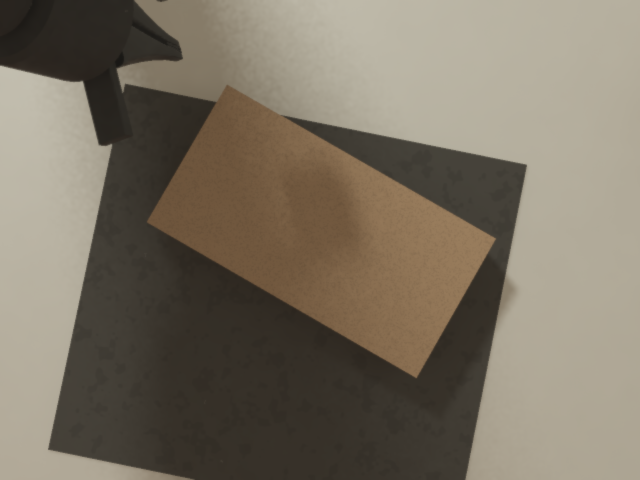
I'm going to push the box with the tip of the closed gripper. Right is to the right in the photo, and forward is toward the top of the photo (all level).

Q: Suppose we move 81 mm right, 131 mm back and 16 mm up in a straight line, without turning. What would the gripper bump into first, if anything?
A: The box
